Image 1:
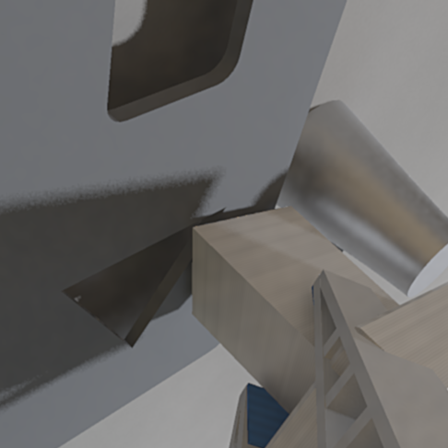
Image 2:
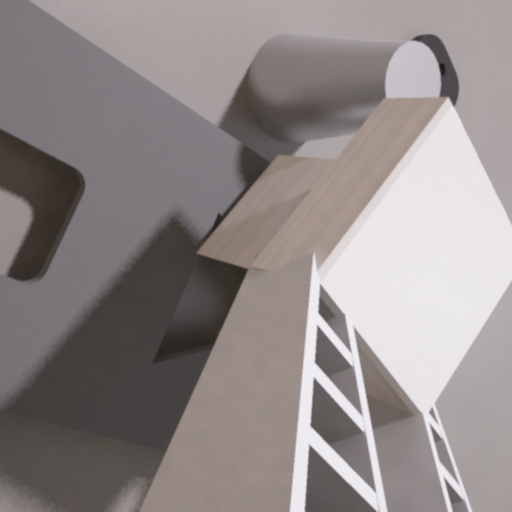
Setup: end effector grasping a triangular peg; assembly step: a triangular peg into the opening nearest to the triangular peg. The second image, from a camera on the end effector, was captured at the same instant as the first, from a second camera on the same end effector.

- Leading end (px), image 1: (222, 247)
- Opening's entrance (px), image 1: (143, 284)
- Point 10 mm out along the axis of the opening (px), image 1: (177, 319)
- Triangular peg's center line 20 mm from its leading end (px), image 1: (291, 313)
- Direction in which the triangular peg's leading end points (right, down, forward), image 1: [-0.66, -0.68, 0.30]
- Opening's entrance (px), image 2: (220, 302)
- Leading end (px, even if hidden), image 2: (256, 228)
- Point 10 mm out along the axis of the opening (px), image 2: (245, 312)
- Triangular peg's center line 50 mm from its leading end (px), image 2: (421, 264)
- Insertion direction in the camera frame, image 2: [-0.63, -0.17, 0.76]
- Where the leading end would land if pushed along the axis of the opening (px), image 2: (253, 227)
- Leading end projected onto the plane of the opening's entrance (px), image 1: (218, 243)
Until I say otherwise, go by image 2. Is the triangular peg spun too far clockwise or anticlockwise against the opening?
clockwise
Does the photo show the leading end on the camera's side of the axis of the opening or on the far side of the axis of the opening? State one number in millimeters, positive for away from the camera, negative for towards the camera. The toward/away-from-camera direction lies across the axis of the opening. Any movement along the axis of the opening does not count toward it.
+2.9
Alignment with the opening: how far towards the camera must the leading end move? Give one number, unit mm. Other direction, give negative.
+2.9
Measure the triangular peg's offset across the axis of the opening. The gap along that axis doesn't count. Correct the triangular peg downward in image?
Yes
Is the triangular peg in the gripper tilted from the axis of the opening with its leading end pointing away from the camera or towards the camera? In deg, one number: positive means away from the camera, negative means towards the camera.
0
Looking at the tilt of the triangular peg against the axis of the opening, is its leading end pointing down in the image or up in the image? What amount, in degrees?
0°
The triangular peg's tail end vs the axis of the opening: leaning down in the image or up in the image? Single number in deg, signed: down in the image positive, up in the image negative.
0
